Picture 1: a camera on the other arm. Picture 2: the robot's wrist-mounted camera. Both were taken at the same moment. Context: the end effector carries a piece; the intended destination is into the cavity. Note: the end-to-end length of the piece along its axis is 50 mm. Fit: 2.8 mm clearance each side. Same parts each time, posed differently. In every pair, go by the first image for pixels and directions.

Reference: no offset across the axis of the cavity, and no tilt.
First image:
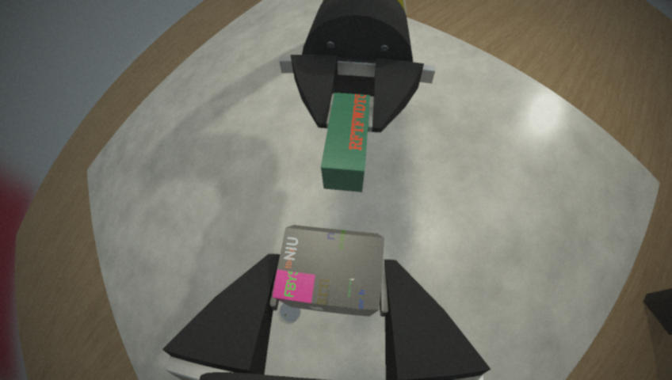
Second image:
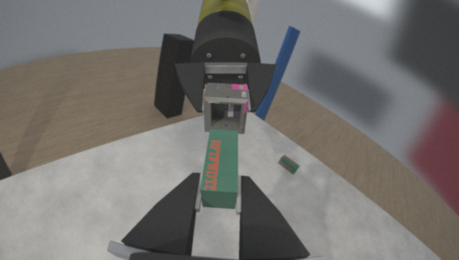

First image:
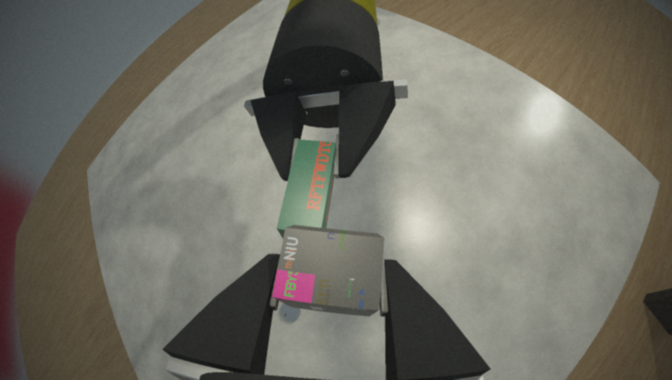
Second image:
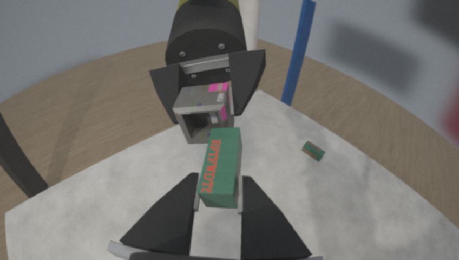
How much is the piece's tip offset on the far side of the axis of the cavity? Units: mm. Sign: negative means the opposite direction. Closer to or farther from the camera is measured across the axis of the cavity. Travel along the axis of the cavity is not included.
12
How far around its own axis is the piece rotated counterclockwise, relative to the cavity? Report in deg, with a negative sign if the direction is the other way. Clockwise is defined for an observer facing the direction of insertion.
0
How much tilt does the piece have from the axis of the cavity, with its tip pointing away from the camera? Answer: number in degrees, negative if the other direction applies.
1
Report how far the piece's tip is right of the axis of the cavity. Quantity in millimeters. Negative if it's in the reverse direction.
-15
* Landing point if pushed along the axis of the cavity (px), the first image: (300, 243)

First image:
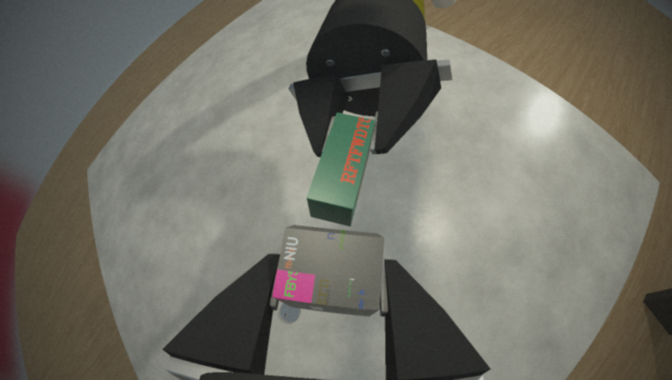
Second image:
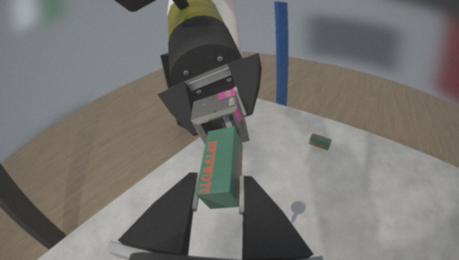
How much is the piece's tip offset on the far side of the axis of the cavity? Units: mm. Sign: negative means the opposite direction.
-2
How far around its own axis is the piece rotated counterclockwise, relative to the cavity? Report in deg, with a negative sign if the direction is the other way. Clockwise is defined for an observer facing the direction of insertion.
1
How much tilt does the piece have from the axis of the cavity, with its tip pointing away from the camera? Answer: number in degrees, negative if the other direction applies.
1
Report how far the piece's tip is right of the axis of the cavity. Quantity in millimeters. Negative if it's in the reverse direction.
-4
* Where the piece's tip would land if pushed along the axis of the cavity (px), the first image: (326, 238)

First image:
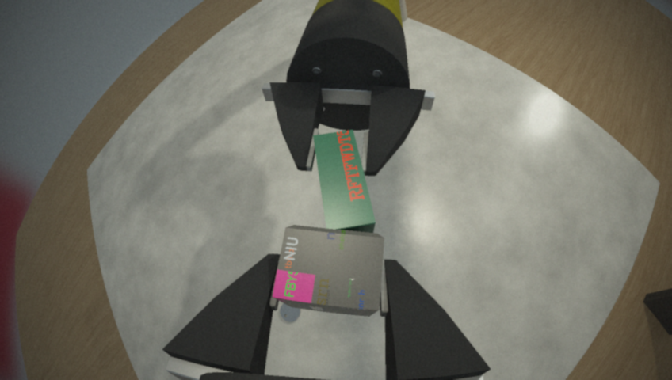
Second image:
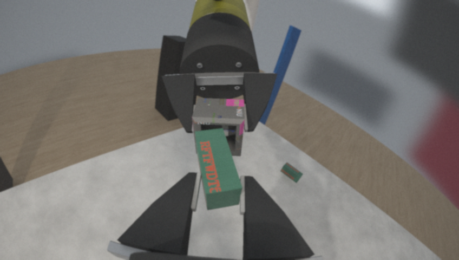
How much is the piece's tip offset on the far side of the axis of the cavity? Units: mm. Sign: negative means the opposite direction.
-1
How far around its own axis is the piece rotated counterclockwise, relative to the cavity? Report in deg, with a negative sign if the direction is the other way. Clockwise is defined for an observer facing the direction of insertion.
-1
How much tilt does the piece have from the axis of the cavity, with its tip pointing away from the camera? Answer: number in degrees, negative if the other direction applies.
-2
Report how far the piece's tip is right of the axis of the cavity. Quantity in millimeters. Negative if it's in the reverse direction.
7
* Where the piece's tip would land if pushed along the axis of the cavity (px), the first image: (350, 242)
